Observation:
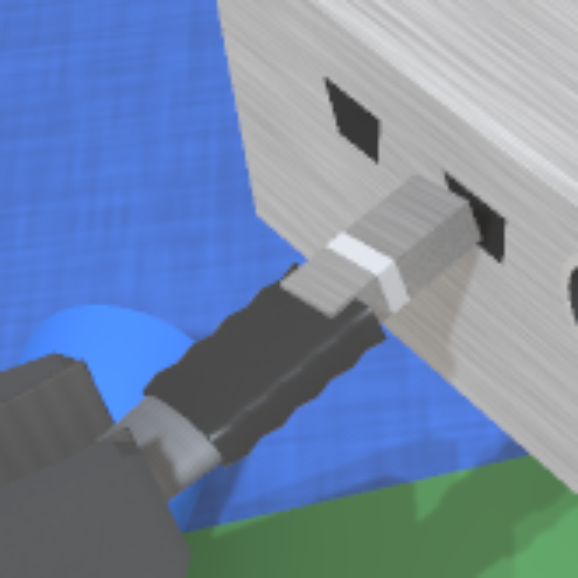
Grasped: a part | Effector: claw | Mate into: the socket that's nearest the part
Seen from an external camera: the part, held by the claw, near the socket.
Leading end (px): (452, 207)
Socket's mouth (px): (477, 221)
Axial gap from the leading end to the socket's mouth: 1 mm
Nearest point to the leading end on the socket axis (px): (468, 226)
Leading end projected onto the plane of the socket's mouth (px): (461, 203)
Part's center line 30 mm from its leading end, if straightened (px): (189, 348)
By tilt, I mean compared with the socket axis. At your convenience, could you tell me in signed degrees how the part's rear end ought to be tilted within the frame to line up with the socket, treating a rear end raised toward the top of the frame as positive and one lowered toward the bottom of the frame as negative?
+10.7°
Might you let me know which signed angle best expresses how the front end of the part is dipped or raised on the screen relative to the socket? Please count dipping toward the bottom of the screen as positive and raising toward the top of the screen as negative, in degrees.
-10.7°
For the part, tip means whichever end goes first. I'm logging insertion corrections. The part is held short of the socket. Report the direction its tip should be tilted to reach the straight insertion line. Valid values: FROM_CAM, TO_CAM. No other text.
FROM_CAM
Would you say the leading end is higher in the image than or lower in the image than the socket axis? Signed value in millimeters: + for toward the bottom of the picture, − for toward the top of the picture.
-2
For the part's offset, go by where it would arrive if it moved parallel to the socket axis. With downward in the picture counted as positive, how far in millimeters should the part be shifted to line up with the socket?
+2 mm
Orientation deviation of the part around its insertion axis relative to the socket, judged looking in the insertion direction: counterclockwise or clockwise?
counterclockwise
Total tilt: 11.8°
